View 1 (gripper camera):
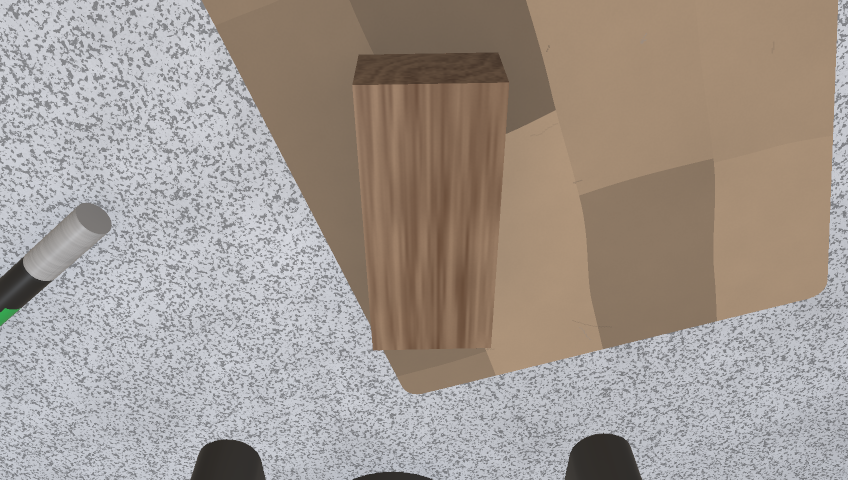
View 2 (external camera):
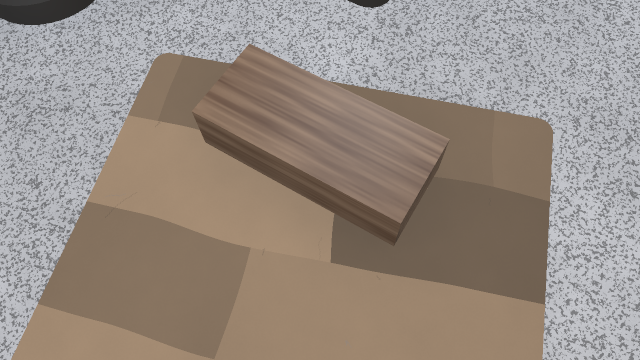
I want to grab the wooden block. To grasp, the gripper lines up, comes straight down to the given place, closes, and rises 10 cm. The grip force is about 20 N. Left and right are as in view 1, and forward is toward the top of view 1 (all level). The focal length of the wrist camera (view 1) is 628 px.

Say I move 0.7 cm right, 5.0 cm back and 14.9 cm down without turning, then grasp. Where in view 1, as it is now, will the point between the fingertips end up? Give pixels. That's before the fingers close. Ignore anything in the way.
[429, 243]

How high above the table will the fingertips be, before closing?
1.5 cm

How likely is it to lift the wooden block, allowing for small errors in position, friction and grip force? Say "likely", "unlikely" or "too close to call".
likely

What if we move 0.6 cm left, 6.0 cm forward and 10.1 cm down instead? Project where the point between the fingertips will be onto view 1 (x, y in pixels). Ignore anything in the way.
[390, 11]

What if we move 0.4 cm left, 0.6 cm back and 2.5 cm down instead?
[397, 390]

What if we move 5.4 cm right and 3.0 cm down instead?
[642, 351]
